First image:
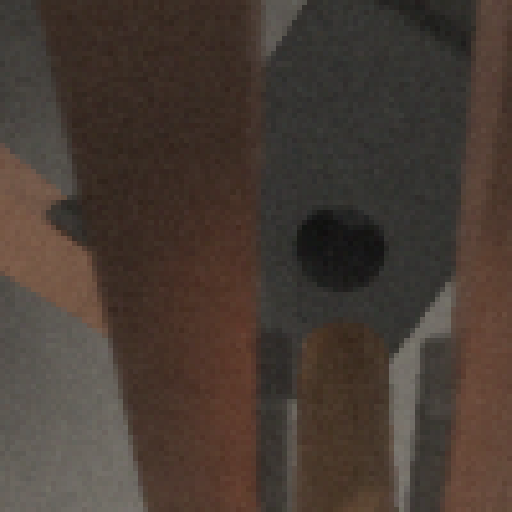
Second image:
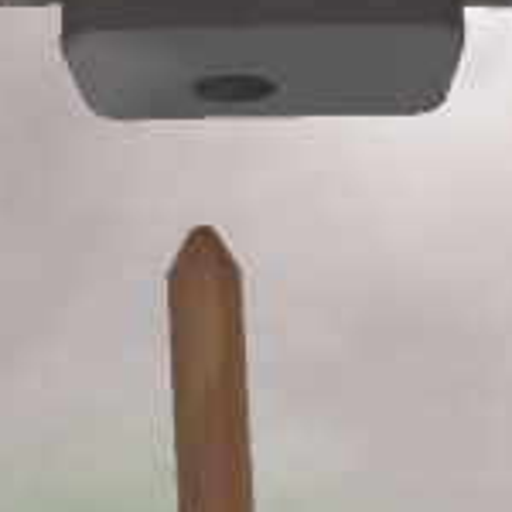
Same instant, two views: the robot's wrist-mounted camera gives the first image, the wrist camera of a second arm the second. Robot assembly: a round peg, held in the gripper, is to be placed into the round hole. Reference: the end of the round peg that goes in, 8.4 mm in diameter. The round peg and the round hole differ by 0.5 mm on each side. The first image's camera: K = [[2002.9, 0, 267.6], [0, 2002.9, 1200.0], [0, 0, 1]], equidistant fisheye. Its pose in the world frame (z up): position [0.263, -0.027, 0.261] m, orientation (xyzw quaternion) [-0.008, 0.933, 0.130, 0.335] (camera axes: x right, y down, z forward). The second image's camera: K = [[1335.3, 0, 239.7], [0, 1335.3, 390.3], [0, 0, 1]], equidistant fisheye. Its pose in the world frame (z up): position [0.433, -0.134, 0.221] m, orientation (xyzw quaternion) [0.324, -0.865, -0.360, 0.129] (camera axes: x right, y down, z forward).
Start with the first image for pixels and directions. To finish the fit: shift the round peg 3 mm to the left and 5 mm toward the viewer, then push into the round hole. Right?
Not yet. Tilt the round peg's back end 6° to the left, pivoting on its tip. Then make that move, and slide it straight in.
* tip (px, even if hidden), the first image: [343, 344]
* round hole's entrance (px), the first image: [340, 249]
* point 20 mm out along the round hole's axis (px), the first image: [318, 305]
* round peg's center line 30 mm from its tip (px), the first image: [344, 461]
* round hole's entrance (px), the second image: [233, 88]
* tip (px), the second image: [201, 227]
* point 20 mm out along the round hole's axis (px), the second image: [235, 266]
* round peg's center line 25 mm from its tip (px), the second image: [213, 453]
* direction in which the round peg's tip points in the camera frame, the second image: [-0.05, -1.00, 0.02]
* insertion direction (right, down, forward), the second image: [-0.01, -0.99, 0.11]
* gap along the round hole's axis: 15 mm
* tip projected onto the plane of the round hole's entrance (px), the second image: [201, 102]
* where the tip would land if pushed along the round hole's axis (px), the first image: [357, 301]
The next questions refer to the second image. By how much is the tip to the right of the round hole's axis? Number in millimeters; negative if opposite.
-4
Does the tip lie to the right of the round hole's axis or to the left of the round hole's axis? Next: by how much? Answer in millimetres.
left, 4 mm
